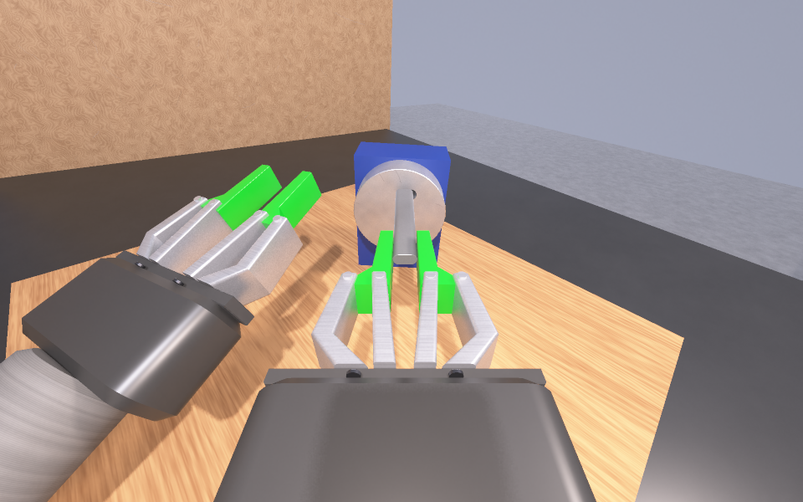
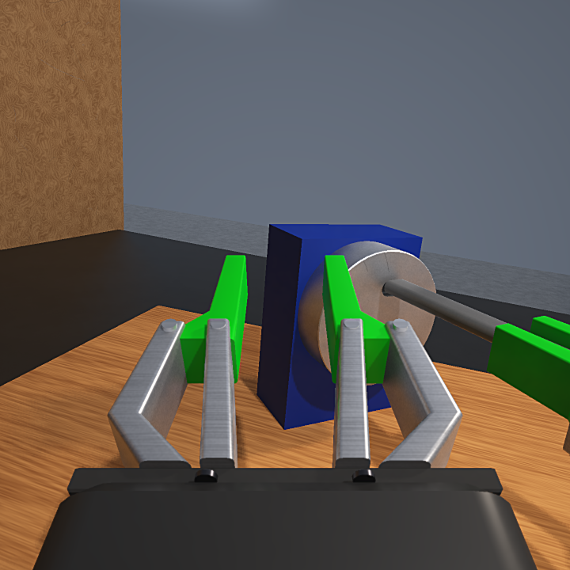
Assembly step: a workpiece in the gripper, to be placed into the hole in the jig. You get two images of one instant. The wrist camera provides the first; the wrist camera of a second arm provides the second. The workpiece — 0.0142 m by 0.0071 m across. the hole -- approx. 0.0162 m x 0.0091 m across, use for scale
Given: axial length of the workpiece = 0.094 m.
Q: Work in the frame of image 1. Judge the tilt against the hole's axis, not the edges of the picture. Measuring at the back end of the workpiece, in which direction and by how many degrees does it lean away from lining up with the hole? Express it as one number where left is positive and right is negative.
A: -2°
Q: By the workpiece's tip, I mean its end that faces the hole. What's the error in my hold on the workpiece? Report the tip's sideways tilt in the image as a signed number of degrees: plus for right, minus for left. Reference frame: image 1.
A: -2°
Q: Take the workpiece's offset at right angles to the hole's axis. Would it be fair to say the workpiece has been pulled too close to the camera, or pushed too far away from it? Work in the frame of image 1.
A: pulled
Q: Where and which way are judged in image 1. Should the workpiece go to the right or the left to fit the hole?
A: It should go to the right.
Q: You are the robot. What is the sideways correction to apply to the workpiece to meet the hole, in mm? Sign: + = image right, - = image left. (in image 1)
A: +2.2 mm
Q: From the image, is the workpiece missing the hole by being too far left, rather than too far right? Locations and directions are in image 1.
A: Yes
